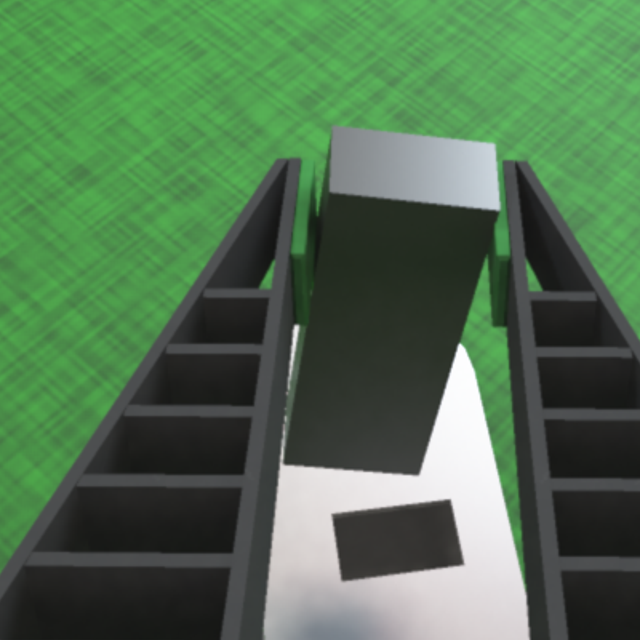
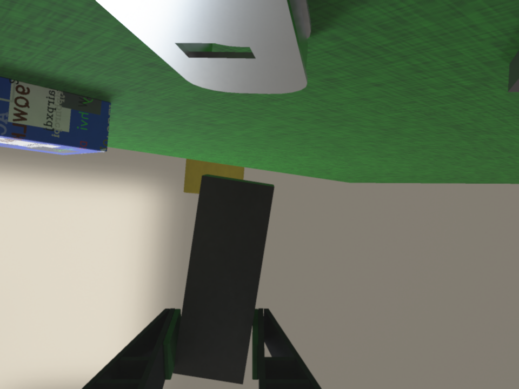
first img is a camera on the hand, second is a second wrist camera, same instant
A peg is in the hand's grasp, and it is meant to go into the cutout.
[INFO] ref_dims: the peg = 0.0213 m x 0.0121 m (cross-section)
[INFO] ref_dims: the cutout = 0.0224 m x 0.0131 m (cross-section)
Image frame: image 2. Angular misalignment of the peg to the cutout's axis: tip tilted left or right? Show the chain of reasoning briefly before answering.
Tip at (239, 180)
50 mm back along its center line: (215, 338)
If it were straight, that would be at (226, 346)
The difference has a component of 11.9 px left
At about 3.28 px/mm, that's 11.9 / 3.28 = 3.6 mm
Its back end leans asin(3.6 / 50) = 4° that way, so its tip points right
Answer: Right

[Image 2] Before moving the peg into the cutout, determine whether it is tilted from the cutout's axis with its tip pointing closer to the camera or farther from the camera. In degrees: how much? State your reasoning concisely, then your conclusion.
If it were straight, the peg would be seen about 87° from end-on
It's seen about 93° from end-on
Its back end leans 93 - 87 = 6° farther from the camera, so its tip points closer to the camera
Answer: 6 degrees closer

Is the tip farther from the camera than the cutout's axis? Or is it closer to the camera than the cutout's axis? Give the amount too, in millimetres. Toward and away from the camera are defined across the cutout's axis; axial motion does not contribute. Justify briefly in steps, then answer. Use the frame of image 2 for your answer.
Image 2: tip at (239, 180), cutout at (216, 50)
Image 1: tip at (352, 438), cutout at (397, 539)
Let g be the gap along the axis, d the offset away from image 2's camera, and s the offset to the right in image 2
s ≈ 10.0 mm
In image 2 it looks 36.6 mm out along the axis: 0.95 g + 0.32 d - 0.01 s = 36.6
In image 1 it looks 14.0 mm out along the axis: 0.42 g + 0.91 d - 0.07 s = 14.0
Solving: g = 39.3 mm, d = -2.0 mm
Answer: 2.0 mm closer

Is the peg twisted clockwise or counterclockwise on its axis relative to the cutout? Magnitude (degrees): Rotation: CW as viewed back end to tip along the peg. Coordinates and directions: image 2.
10 degrees clockwise
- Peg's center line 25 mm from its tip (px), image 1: (374, 339)
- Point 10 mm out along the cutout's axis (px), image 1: (401, 515)
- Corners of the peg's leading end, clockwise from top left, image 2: (201, 175), (207, 174), (273, 184), (274, 186)
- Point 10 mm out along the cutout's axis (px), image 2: (213, 83)
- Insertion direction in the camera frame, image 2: [0.07, -1.00, 0.03]
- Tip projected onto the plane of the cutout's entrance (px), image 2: (248, 52)
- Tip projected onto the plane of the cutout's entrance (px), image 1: (341, 542)
